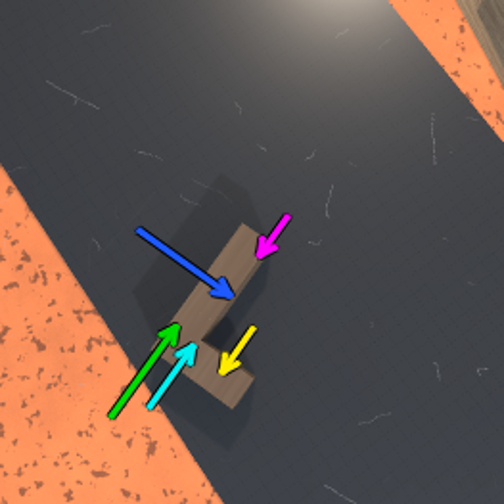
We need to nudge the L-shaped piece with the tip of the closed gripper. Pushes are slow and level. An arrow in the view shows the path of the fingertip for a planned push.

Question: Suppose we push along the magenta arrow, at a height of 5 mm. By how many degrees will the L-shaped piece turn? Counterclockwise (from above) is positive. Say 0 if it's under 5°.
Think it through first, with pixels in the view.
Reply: The push goes from [287, 216] to [259, 255].
In the view, it goes mostly down.
The center of mass is at [215, 318].
The push's line passes through the center of mass.
Pushing down, through the center of mass, slides it with almost no turn.
Answer: 0
